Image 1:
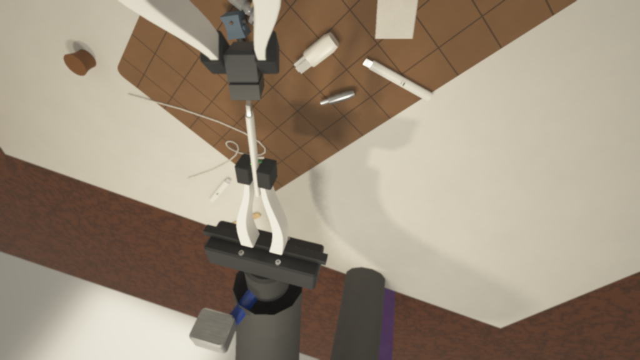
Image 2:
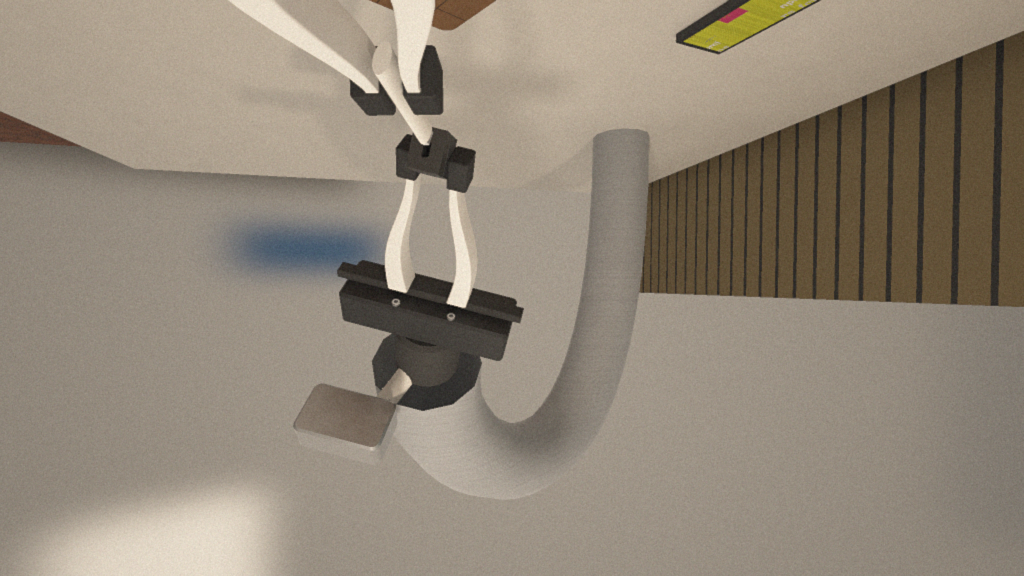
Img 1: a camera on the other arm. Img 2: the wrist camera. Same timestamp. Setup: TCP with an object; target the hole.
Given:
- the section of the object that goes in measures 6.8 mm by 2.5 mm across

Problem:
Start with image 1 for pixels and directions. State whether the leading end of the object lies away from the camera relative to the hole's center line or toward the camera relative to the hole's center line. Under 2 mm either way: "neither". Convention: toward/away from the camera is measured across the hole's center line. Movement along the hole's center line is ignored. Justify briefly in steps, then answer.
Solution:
Image 1: tip at (248, 102), hole at (248, 93)
Image 2: tip at (428, 138), hole at (426, 149)
Let g be the gap along the axis, d the offset away from image 1's camera, and s the offset to the right in image 1
s ≈ -1.0 mm
In image 1 it looks 5.1 mm out along the axis: 0.93 g - 0.37 d = 5.1
In image 2 it looks -4.2 mm across the axis (down is positive): -0.99 d + 0.12 s = -4.2
Solving: g = 7.1 mm, d = 4.1 mm
Answer: away

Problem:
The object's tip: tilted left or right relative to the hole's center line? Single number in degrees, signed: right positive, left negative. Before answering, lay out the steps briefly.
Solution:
Tip at (248, 102)
50 mm back along its center line: (255, 168)
If it were straight, that would be at (258, 174)
The difference has a component of 1.8 px left
At about 1.52 px/mm, that's 1.8 / 1.52 = 1.2 mm
Its rear end leans asin(1.2 / 50) = 1° that way, so its tip points right
Answer: +1

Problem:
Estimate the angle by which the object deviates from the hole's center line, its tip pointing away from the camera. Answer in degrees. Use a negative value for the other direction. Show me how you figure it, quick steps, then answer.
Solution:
Tip at (248, 102)
50 mm back along its center line: (255, 168)
If it were straight, that would be at (258, 174)
The difference has a component of 5.4 px away from the camera
At about 0.87 px/mm, that's 5.4 / 0.87 = 6.2 mm
Its rear end leans asin(6.2 / 50) = 7° that way, so its tip points toward the camera
Answer: -7

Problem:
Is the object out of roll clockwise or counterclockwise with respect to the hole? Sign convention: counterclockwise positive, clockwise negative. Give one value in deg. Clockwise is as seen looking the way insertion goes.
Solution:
-3
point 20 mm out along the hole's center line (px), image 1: (253, 126)
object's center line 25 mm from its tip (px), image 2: (416, 118)
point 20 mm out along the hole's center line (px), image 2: (413, 140)
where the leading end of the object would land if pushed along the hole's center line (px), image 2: (432, 141)
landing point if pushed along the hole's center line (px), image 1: (246, 90)

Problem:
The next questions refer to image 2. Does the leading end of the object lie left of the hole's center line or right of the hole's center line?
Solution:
right
